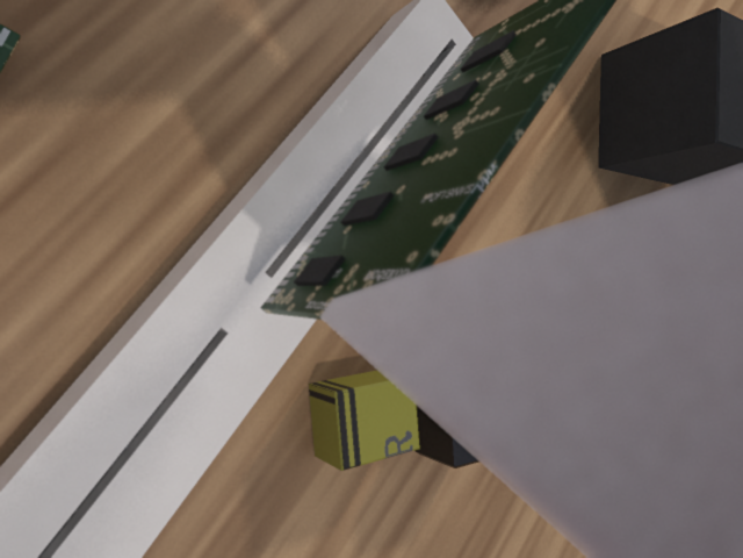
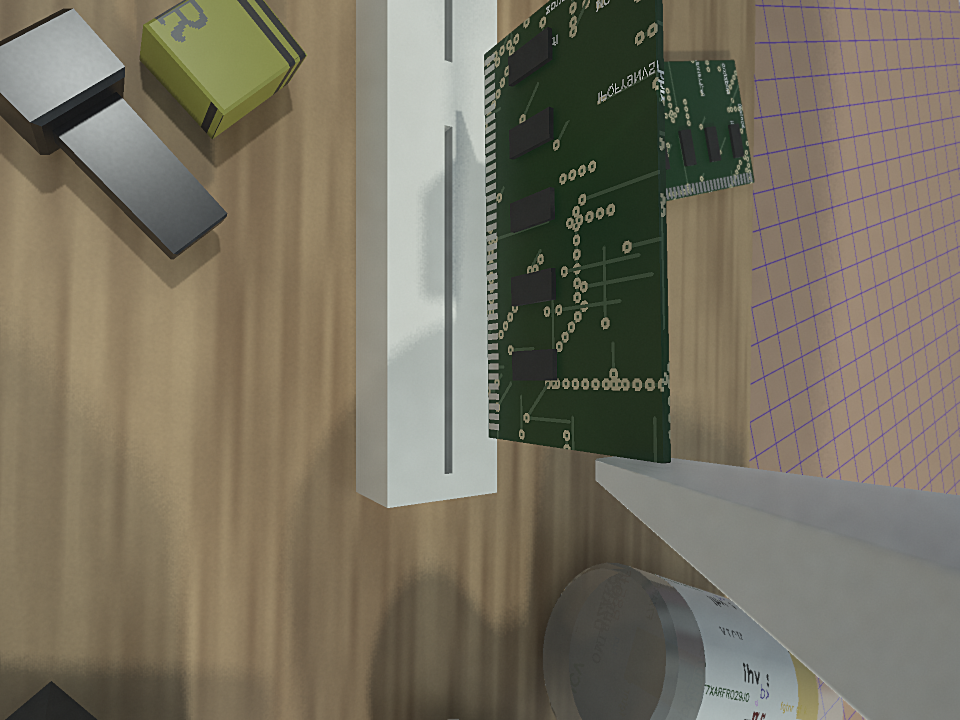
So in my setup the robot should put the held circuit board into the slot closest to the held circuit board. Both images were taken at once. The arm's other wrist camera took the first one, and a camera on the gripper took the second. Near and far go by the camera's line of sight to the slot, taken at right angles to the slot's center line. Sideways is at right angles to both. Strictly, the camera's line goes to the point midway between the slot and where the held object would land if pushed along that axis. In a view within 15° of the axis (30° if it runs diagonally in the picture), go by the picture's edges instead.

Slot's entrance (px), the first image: (369, 147)
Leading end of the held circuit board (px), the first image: (380, 161)
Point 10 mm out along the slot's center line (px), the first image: (393, 138)
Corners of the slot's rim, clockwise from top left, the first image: (449, 41), (453, 48), (275, 273), (268, 267)
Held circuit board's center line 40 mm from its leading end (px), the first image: (516, 112)
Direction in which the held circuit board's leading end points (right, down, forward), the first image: [-0.49, 0.01, 0.87]
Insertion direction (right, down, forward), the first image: [-0.51, 0.01, 0.86]
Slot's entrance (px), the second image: (448, 299)
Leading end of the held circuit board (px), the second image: (489, 245)
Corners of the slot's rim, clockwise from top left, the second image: (444, 131), (452, 133), (452, 467), (444, 467)
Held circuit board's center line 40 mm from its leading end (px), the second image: (638, 195)
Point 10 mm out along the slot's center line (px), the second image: (471, 295)
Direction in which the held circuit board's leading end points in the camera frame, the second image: [-0.55, 0.02, 0.83]
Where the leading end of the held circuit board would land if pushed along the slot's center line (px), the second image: (451, 256)
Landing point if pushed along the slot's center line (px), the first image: (344, 174)

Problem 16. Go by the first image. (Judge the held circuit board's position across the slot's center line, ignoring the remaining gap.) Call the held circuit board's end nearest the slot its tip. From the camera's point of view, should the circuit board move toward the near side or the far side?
Toward the far side.

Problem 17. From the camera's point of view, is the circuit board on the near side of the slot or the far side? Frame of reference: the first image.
The near side.

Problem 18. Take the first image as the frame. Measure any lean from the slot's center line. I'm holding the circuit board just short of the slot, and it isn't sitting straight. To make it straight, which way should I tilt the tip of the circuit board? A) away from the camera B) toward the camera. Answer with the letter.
B

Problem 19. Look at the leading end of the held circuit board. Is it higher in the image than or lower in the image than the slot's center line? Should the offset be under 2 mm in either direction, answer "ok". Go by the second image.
Higher

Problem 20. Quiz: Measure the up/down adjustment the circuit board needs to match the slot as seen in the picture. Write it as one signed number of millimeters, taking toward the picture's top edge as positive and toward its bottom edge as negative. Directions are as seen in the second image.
-9.2 mm
